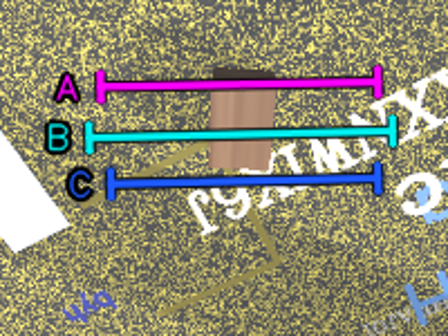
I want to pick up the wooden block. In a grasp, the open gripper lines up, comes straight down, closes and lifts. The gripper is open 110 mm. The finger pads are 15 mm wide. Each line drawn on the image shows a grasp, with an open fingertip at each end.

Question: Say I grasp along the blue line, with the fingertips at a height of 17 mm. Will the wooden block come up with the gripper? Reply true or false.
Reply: false
